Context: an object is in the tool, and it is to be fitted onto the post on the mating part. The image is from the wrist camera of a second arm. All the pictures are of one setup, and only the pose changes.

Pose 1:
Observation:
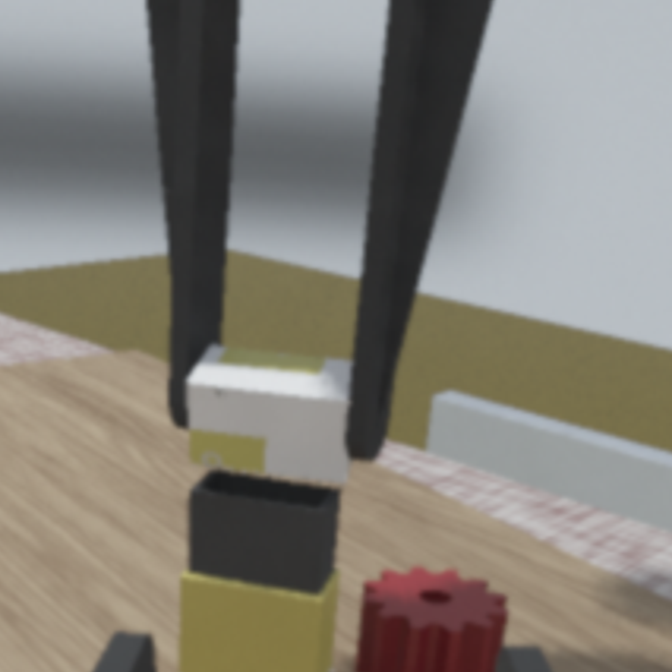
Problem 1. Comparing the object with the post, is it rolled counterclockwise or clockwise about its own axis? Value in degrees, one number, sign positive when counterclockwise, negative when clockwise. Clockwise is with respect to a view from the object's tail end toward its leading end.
4.1

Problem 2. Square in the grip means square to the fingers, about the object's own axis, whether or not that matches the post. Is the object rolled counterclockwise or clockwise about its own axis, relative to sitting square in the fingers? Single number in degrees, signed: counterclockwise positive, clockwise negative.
11.6

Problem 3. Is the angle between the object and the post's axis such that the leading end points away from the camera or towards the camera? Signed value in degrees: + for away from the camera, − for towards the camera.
10.0
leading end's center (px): [276, 453]

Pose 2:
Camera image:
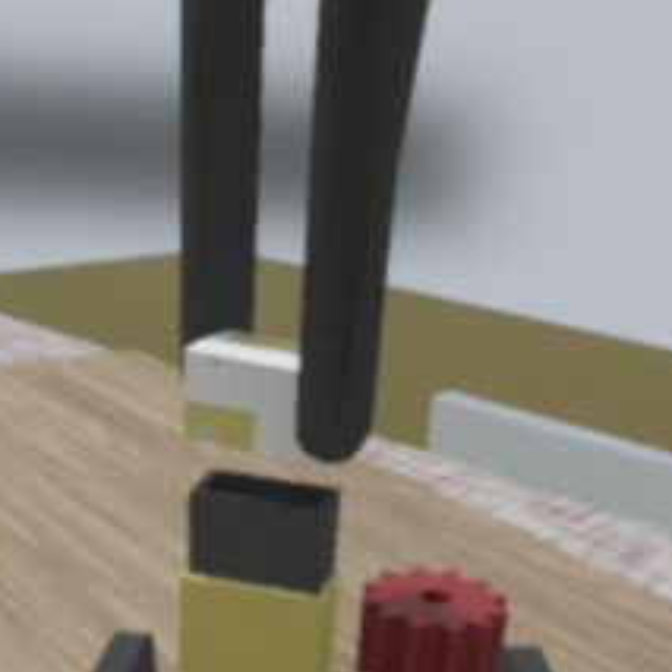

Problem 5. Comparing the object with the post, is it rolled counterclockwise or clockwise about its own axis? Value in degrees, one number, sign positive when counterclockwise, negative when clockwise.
-8.9

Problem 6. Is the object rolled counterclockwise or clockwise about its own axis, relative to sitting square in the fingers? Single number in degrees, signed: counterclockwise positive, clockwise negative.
29.1

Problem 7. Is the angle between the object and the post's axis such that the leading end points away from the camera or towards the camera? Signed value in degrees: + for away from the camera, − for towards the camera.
1.2
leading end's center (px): [274, 441]

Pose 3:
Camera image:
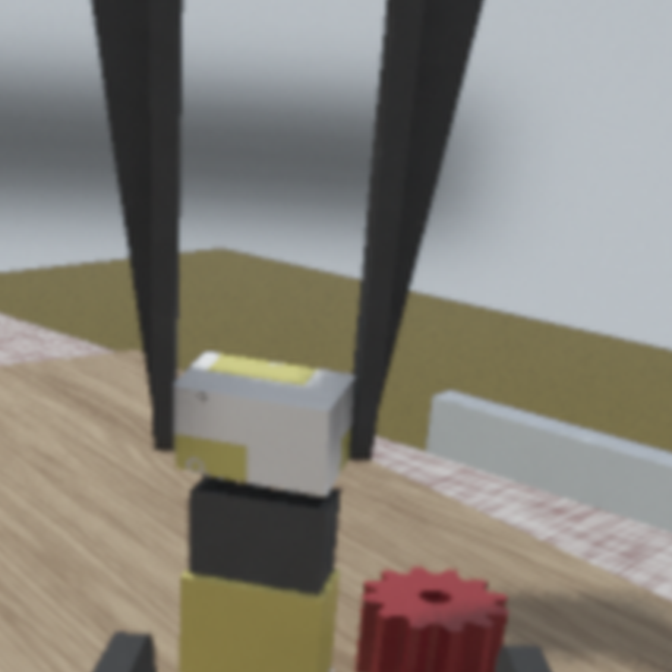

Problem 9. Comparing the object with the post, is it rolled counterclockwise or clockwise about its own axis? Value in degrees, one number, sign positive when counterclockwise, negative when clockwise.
-3.6

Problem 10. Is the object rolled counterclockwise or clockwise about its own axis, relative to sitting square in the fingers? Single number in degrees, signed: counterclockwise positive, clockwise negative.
-20.8

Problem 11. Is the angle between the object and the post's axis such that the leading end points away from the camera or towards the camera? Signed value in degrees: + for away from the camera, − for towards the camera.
8.1
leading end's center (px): [264, 463]

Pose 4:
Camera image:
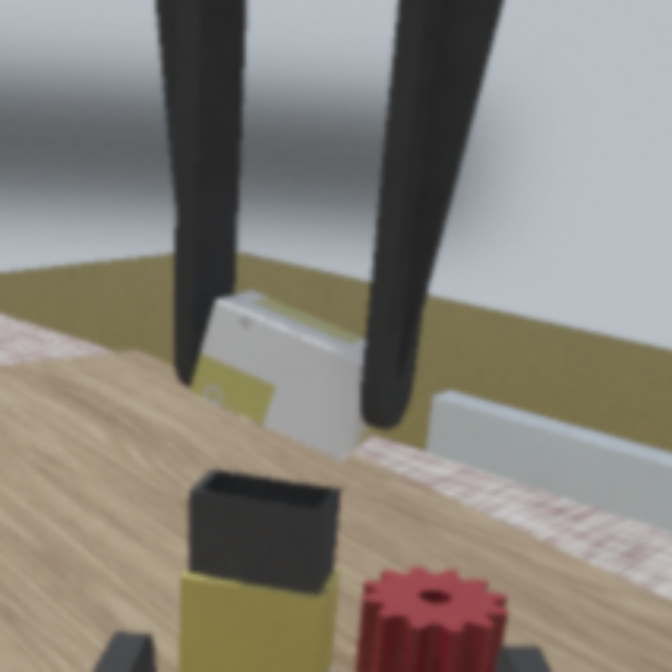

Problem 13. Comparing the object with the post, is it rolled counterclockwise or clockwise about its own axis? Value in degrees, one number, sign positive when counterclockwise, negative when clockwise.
-4.8

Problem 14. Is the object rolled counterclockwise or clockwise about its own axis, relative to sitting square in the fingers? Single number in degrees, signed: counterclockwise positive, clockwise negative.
8.8

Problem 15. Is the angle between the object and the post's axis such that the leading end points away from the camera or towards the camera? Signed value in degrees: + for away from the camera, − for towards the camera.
1.5
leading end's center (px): [280, 418]

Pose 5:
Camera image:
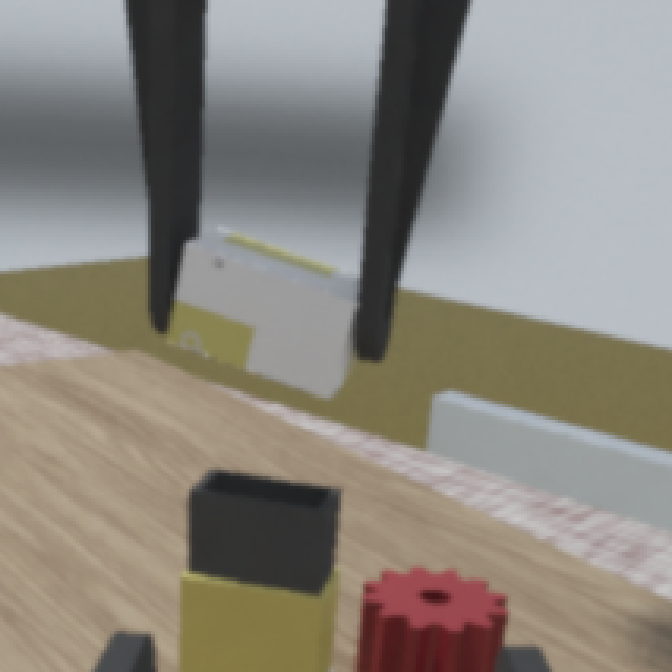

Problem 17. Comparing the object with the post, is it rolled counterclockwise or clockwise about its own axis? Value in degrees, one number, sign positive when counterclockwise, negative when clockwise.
-0.4

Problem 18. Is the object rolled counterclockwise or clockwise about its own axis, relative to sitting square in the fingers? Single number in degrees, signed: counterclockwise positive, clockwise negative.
-0.2

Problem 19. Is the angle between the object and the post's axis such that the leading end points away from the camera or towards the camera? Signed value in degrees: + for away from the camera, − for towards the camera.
5.5
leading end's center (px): [261, 358]

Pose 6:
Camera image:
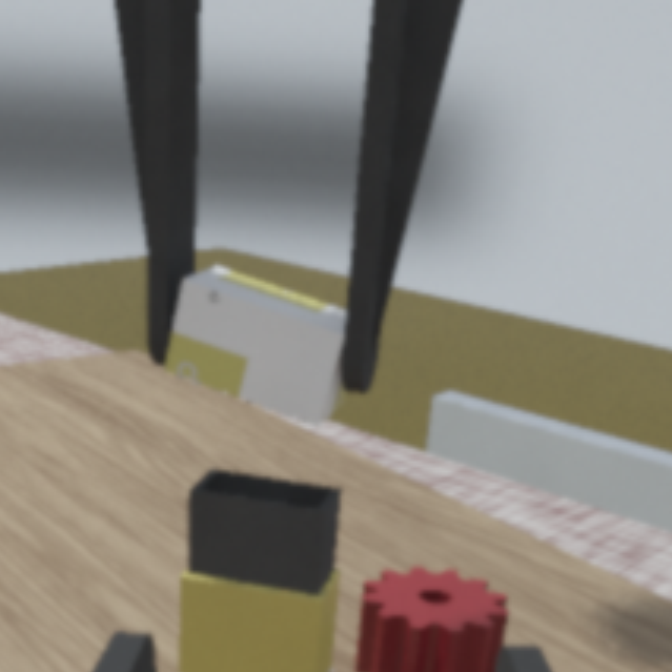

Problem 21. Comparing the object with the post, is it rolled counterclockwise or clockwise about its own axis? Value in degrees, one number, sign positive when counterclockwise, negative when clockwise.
-1.4

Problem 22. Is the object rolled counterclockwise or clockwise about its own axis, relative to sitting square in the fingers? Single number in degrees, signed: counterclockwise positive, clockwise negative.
-1.3

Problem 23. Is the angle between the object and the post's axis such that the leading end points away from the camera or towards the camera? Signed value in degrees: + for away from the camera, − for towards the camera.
2.4
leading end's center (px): [254, 389]
